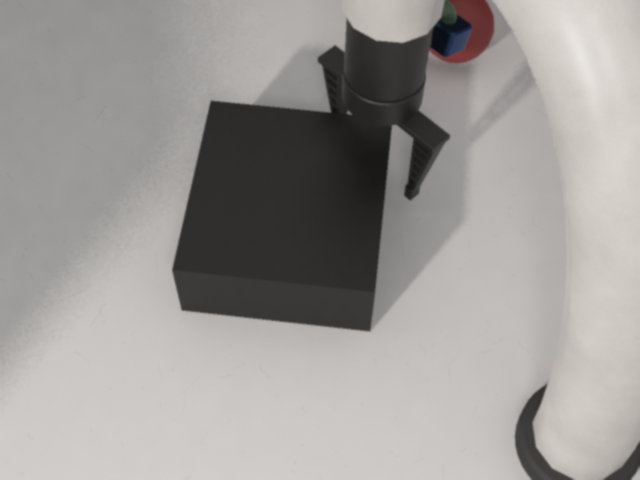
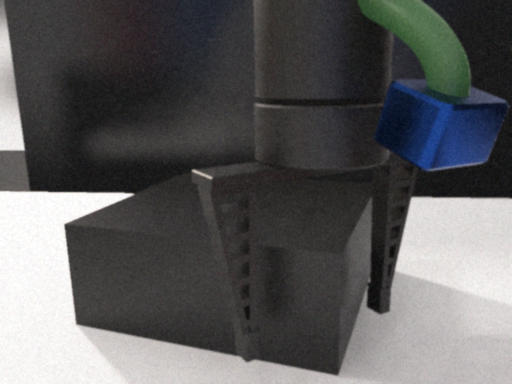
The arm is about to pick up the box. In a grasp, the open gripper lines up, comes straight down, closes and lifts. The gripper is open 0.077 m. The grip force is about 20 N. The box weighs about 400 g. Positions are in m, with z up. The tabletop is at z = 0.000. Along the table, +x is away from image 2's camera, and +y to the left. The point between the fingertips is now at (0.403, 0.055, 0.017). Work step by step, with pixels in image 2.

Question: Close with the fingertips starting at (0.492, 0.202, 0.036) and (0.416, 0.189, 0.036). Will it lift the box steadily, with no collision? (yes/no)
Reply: Open fingertips: (89, 243) and (67, 292)
Their height above the table: 0.036 m
Way in: clear.
The fingers overlap it by 0.030 m from their tips.
They meet a corner or a slope.
That's too steep for friction to hold.
Answer: no
